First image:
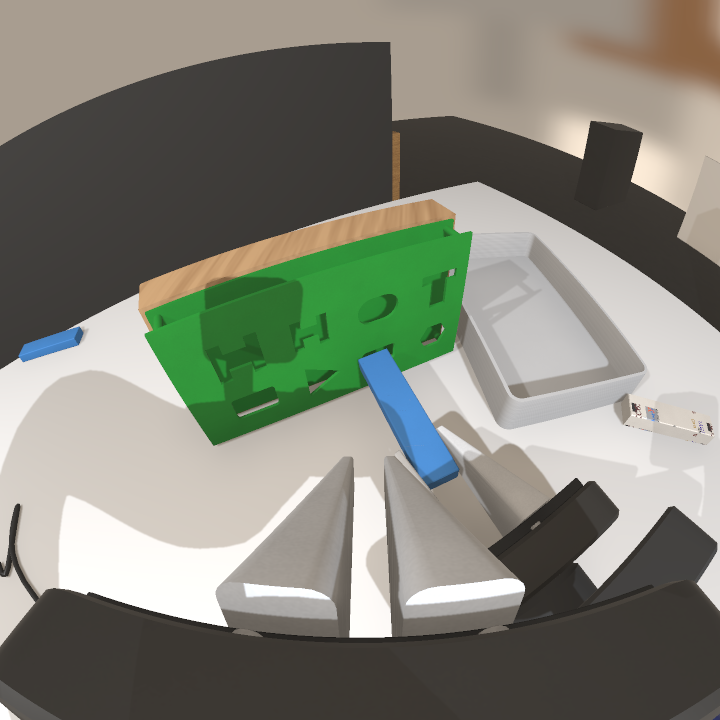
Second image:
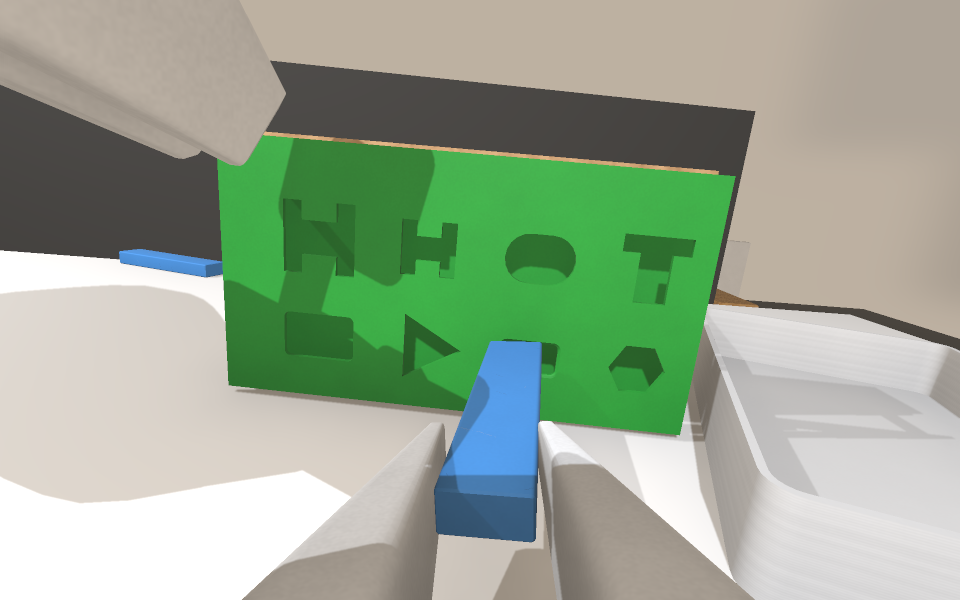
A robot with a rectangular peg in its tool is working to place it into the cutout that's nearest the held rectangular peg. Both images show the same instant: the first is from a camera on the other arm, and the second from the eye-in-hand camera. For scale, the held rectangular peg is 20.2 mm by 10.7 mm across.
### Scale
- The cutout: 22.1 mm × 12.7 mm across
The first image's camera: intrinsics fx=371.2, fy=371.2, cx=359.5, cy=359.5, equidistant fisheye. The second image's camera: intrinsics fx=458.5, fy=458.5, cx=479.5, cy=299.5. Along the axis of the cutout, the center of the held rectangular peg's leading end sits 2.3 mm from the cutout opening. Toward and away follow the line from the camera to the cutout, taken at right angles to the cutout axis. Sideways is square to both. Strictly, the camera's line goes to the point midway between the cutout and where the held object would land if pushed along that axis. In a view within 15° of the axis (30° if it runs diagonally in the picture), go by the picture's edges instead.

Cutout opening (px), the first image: (379,356)
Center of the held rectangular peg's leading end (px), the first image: (373,358)
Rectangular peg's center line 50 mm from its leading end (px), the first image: (407,418)
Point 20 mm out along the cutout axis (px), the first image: (393,376)
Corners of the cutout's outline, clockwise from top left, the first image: (363,355), (394,343), (393,356), (364,368)
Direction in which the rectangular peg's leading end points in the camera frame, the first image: [-0.36, -0.68, 0.64]
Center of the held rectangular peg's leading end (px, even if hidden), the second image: (515,354)
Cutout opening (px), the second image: (528,358)
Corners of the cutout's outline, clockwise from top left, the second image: (502,340), (558,346), (554,376), (499,370)
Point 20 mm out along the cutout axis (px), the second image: (530,379)
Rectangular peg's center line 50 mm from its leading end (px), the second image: (503,414)
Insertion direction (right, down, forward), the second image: [0.06, -0.24, 0.97]
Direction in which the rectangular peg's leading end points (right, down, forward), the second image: [0.14, -0.23, 0.96]
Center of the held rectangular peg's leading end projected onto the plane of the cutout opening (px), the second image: (515,352)
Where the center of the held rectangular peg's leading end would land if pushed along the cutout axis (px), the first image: (371,356)
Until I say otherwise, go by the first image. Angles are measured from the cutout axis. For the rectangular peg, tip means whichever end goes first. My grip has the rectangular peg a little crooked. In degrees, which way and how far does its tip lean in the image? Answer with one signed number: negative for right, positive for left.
-4.2°
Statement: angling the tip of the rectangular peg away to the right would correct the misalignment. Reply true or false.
false
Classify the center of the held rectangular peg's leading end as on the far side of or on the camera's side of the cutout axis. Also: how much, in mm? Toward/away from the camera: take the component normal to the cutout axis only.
Camera's side, 4.0 mm
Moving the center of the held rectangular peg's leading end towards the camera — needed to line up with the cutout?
No
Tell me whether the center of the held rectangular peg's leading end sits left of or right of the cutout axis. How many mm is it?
Left, 4.1 mm
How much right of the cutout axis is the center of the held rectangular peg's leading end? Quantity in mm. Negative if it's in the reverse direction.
-4.1
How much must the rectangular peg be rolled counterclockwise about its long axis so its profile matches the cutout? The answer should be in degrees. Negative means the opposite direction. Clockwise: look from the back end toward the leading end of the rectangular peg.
-6.2
